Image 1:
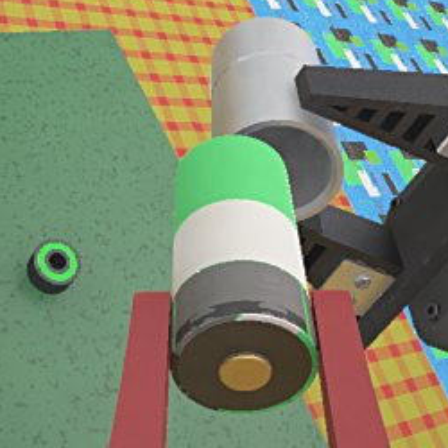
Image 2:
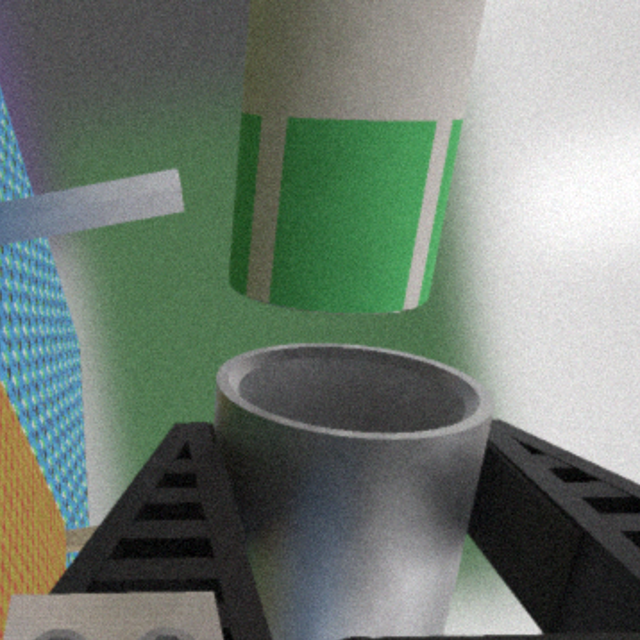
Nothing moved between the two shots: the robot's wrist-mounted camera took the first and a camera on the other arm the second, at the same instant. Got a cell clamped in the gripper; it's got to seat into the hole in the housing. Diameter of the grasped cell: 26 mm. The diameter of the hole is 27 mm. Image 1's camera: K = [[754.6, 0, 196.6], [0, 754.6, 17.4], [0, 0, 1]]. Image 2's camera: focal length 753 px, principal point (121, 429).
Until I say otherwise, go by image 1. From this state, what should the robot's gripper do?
Move the cell 11.2 mm right and 6.6 mm away from the camera. Then push it straight in.
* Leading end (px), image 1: (231, 179)
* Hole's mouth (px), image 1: (277, 174)
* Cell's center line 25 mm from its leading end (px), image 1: (237, 260)
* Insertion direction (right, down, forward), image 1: [0.01, -0.47, 0.88]
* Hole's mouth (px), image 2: (349, 383)
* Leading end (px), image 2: (325, 288)
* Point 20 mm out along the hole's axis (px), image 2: (371, 216)
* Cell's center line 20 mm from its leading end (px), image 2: (346, 128)
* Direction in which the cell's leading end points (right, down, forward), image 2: [-0.02, 0.90, 0.43]
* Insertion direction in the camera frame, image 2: [0.00, 0.91, 0.41]
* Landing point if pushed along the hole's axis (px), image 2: (318, 350)
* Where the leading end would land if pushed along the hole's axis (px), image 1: (230, 155)

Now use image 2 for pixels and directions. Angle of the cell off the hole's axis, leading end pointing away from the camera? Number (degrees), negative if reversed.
+1
